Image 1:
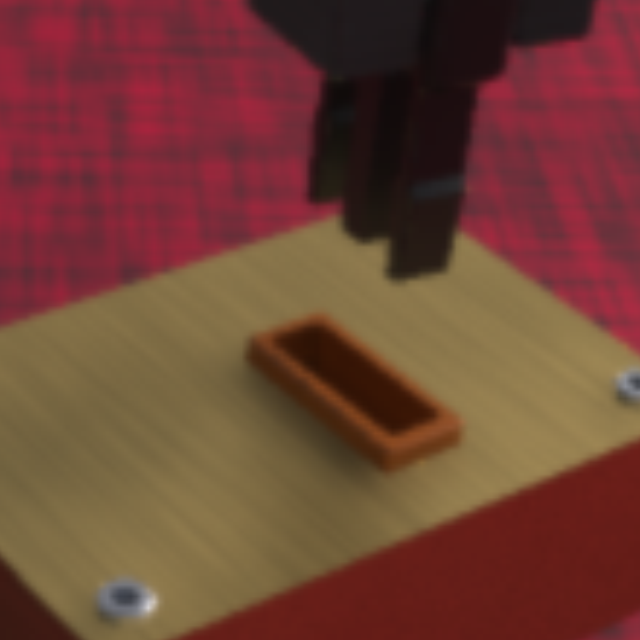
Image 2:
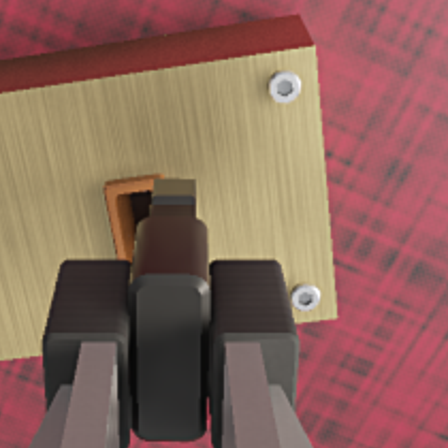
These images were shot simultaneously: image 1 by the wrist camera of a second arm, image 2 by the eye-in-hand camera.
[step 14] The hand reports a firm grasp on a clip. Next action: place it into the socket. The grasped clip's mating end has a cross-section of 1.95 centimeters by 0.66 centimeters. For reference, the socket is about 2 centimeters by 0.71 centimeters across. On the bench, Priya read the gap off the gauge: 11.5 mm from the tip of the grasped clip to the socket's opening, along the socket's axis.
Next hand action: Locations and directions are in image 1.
Turn the clip 8.8° anticlockwise, as seen from its back end. Shift the clip 9.3 mm nearer to the camera. Then guide it straight in.

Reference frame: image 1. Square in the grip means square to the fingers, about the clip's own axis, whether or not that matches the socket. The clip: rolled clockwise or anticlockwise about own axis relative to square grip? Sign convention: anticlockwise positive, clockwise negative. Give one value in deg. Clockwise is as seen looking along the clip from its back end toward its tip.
0.0
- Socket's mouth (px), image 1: (354,376)
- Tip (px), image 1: (375,233)
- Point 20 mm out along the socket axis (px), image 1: (379,208)
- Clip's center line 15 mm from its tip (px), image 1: (395,103)
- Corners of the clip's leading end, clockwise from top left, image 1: (305,197), (359,186), (449,270), (393,283)
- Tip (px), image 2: (174,231)
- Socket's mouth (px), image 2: (144,246)
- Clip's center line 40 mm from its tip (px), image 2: (169,356)
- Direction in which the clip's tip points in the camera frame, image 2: [0.02, -0.48, 0.88]
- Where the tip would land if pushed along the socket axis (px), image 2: (176,205)
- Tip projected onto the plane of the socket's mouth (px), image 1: (361,326)
